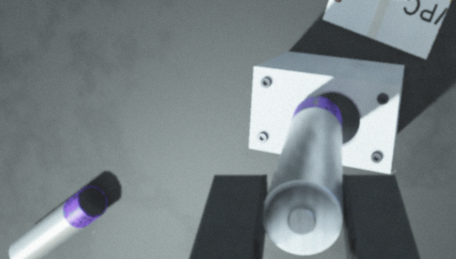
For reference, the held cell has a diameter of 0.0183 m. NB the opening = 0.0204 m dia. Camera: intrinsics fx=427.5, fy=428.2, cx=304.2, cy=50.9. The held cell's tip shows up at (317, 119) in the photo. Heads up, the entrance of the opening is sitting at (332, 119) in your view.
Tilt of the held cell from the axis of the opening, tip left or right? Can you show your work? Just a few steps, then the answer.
Tip at (317, 119)
50 mm back along its center line: (307, 186)
If it were straight, that would be at (273, 174)
The difference has a component of 33.2 px right
At about 3.73 px/mm, that's 33.2 / 3.73 = 8.9 mm
Its rear end leans asin(8.9 / 50) = 10° that way, so its tip points left
Final answer: Left
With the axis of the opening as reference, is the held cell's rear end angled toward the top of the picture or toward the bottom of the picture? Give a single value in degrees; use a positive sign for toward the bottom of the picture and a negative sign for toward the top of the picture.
3
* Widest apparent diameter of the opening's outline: 55 px
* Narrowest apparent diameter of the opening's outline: 51 px
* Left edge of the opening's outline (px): (306, 117)
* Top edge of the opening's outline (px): (332, 92)
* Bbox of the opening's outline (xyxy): [306, 92, 360, 146]
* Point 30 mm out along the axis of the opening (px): (313, 147)
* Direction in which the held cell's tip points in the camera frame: [0.08, -0.18, 0.98]
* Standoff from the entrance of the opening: 1.7 mm
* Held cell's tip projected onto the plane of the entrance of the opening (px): (318, 118)
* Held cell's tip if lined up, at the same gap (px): (331, 121)
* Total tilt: 11°
